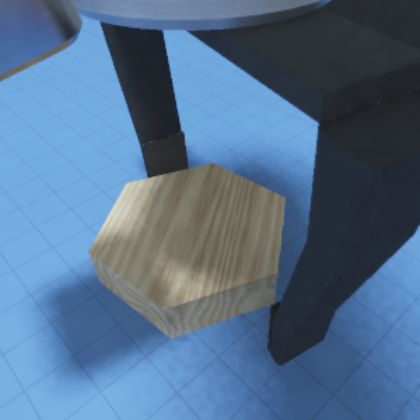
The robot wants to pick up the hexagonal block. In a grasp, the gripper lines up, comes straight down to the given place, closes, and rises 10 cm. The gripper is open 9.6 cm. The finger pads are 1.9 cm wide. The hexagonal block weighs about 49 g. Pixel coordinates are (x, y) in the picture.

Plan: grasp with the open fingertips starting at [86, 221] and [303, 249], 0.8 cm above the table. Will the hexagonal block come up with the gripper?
Yes
